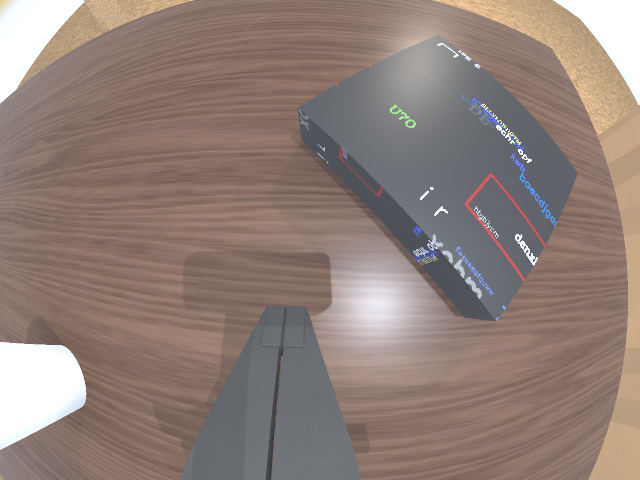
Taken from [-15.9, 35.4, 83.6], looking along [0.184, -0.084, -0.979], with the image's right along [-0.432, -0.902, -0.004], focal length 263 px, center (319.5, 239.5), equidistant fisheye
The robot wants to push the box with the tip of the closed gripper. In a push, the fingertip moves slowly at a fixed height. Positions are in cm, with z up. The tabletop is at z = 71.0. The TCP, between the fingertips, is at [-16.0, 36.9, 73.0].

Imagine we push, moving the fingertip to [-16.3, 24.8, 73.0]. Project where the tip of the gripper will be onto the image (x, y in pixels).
[506, 203]

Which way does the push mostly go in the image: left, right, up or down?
right

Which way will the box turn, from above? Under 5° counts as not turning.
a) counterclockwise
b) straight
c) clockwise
a

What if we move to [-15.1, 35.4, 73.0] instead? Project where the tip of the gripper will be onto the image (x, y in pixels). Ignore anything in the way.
[312, 276]

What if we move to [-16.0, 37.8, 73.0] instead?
[268, 320]
